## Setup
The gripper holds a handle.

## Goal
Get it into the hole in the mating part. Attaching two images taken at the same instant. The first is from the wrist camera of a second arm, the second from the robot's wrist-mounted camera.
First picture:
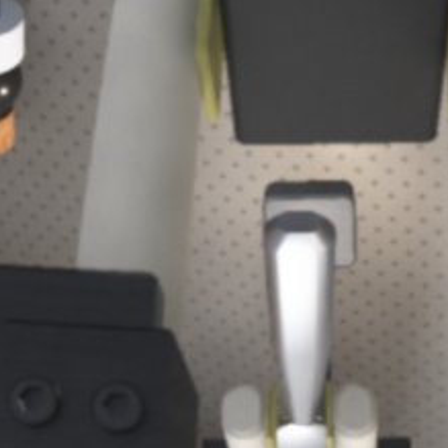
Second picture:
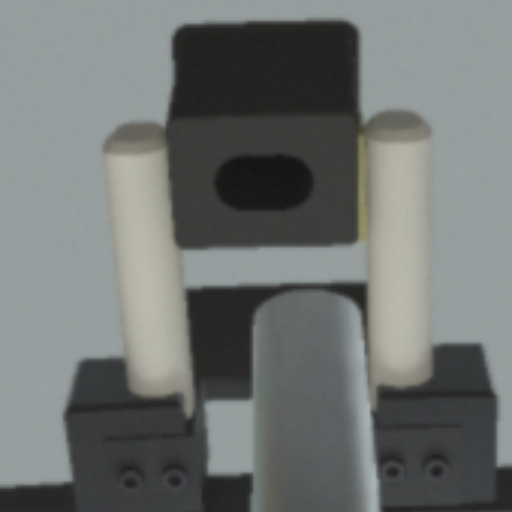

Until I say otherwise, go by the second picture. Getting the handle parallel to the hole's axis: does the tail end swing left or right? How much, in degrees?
1 deg left
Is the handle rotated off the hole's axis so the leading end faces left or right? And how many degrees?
1 deg left
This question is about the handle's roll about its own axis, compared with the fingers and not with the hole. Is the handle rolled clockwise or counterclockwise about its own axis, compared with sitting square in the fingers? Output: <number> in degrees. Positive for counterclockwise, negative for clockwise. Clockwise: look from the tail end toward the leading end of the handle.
0
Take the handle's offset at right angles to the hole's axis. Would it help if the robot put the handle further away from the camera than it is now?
Yes
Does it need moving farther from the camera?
Yes.
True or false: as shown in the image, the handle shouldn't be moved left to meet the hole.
False
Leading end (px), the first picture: [299, 222]
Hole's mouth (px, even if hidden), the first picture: [334, 82]
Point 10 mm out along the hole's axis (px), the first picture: [334, 123]
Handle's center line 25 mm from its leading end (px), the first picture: [300, 285]
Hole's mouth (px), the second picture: [264, 182]
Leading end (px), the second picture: [307, 307]
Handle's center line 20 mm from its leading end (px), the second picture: [310, 389]
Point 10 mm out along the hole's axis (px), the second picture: [262, 212]
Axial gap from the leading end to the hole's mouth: 43.9 mm
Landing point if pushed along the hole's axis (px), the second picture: [305, 163]
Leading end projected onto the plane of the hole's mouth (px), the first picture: [292, 66]
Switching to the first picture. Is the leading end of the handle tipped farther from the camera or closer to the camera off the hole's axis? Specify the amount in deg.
1 deg closer
